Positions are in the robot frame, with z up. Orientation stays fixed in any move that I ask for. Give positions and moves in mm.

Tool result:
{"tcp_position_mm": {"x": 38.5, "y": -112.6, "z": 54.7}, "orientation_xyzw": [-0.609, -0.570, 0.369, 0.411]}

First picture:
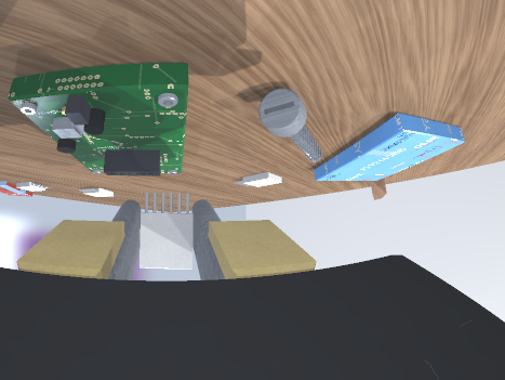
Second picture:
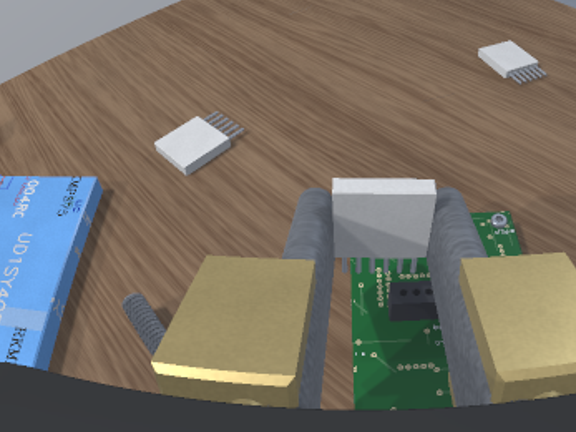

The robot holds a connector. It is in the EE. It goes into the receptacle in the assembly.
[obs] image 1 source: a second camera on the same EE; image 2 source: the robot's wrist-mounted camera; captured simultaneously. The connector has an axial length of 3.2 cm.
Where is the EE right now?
{"x": 38.5, "y": -112.6, "z": 54.7}
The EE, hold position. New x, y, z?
{"x": 38.5, "y": -112.6, "z": 54.7}
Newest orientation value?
[-0.609, -0.570, 0.369, 0.411]
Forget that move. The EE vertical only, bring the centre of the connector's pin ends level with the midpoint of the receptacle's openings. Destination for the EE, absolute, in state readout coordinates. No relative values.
{"x": 38.5, "y": -112.6, "z": 46.6}
